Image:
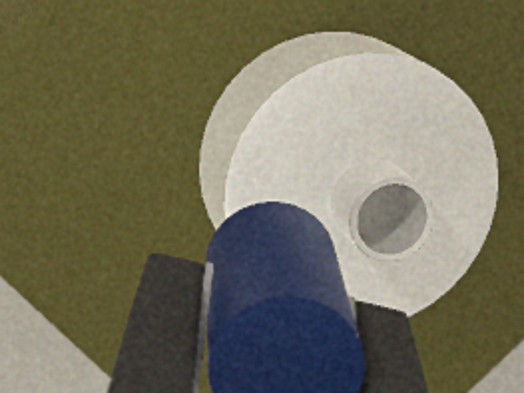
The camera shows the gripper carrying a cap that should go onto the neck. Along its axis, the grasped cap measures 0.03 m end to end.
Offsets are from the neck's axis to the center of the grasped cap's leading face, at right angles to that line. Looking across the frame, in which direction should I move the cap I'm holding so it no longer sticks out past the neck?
To the right.

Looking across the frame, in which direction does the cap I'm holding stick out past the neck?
To the left.

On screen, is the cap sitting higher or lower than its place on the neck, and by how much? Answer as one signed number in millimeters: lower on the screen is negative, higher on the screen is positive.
-1.0 mm

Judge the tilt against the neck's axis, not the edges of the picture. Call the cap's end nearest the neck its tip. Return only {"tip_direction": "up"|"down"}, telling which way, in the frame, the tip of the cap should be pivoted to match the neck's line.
{"tip_direction": "down"}

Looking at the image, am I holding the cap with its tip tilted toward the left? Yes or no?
No
